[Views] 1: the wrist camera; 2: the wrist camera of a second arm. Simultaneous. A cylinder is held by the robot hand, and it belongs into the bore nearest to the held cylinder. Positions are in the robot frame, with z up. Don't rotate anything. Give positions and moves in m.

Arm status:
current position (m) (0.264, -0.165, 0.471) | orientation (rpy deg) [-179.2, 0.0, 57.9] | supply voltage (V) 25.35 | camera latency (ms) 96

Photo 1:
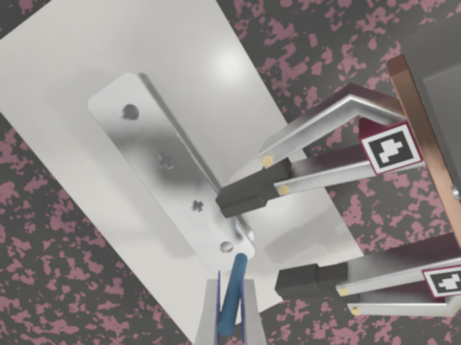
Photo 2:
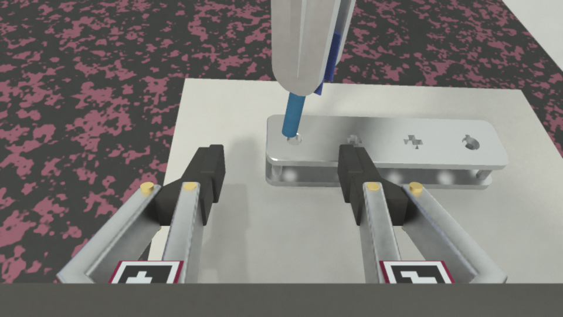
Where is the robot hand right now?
(0.264, -0.165, 0.471)
